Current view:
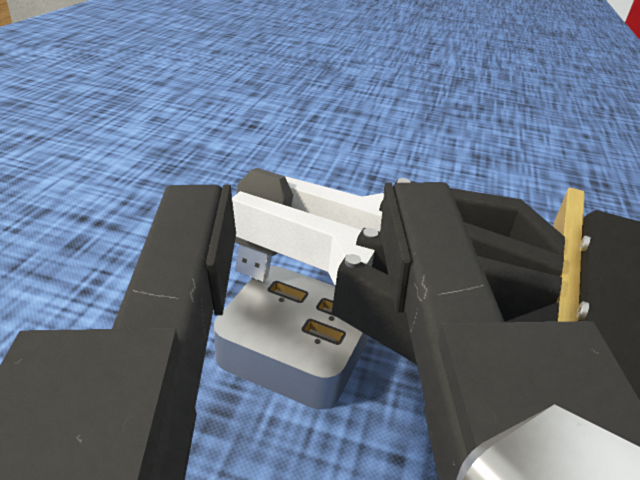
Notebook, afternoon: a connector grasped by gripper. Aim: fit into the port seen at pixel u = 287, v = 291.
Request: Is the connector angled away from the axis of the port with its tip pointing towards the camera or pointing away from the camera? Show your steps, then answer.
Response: Tip at (251, 274)
30 mm back along its center line: (263, 199)
If it were straight, that would be at (252, 206)
The difference has a component of 10.3 px away from the camera
At about 1.55 px/mm, that's 10.3 / 1.55 = 6.6 mm
Its top leans asin(6.6 / 30) = 13° that way, so its tip points towards the camera
Final answer: Towards

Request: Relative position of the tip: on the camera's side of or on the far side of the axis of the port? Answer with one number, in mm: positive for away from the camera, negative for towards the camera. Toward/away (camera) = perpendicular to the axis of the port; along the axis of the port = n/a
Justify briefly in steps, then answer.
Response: Tip at (251, 274), port at (287, 291)
Gap along the axis ≈ 1.8 mm
Pushed straight in, it lands at (251, 278)
Its miss has a component of 12.4 px away from the camera
Scale that way ≈ 1.78 px/mm
Offset = 12.4 / 1.78 = 7.0 mm
Final answer: 7.0

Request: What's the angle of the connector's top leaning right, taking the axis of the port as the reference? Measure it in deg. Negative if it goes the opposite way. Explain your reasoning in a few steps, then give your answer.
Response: Tip at (251, 274)
30 mm back along its center line: (263, 199)
If it were straight, that would be at (252, 206)
The difference has a component of 10.9 px right
At about 2.91 px/mm, that's 10.9 / 2.91 = 3.7 mm
Its top leans asin(3.7 / 30) = 7° that way, so its tip points left
Final answer: 7

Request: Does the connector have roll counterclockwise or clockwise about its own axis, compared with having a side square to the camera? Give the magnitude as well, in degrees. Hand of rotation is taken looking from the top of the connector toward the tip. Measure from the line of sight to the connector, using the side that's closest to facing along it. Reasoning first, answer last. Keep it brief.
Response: Across its tip, its midline runs from (237, 269) to (265, 279)
Square to the camera, that would run from (235, 272) to (267, 276)
So it's rolled about 24° clockwise
Final answer: 24° clockwise

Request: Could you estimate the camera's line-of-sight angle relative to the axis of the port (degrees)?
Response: 48

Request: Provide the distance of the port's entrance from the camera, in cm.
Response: 19.4 cm

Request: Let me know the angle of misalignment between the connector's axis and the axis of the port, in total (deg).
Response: 15
